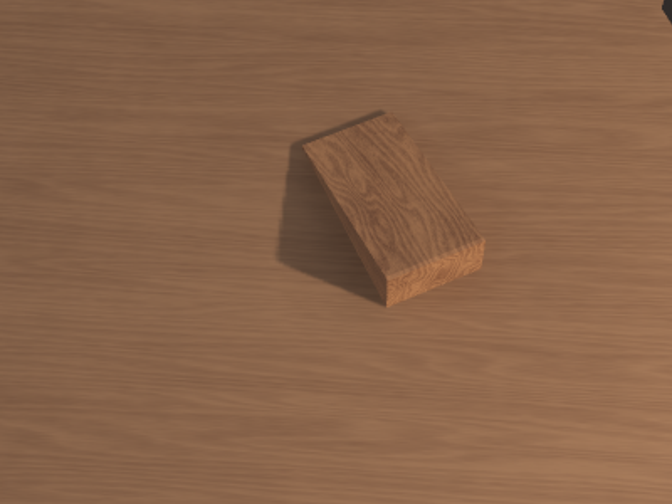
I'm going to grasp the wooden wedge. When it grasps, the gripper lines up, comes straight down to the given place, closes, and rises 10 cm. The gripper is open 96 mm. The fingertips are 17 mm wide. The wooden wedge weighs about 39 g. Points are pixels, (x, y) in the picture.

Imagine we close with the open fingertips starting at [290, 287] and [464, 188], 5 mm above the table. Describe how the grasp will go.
It's held firmly, and lifts cleanly.
